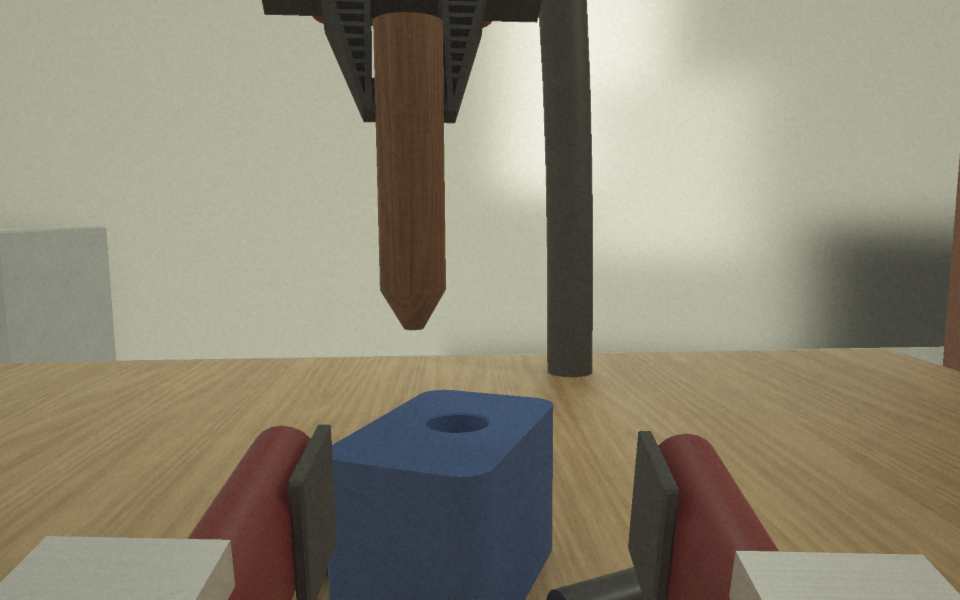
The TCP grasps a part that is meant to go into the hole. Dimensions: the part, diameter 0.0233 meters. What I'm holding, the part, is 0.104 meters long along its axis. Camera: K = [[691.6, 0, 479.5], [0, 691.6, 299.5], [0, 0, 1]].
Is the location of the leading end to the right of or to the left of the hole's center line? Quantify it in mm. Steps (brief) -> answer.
Leading end at [413, 328], hole at [457, 422]
Gap along the axis ≈ 37.2 mm
Pushed straight in, it lands at [415, 430]
Its miss has a component of 41.5 px left
Scale that way ≈ 2.72 px/mm
Offset = 41.5 / 2.72 = 15.3 mm
So: Left, 15.3 mm
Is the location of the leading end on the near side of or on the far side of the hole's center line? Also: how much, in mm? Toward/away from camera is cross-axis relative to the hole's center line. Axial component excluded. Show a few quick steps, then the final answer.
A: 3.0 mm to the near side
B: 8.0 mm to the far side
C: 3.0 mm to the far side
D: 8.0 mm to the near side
Leading end at [413, 328], hole at [457, 422]
Gap along the axis ≈ 37.2 mm
Pushed straight in, it lands at [415, 430]
Its miss has a component of 6.6 px to the near side
Scale that way ≈ 0.83 px/mm
Offset = 6.6 / 0.83 = 8.0 mm
So: D
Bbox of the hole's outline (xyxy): [425, 413, 488, 432]
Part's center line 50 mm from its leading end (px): [411, 186]
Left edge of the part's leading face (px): [404, 328]
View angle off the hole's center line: 73 degrees
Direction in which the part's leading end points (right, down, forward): [0.01, 0.99, 0.13]
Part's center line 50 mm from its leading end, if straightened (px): [411, 186]
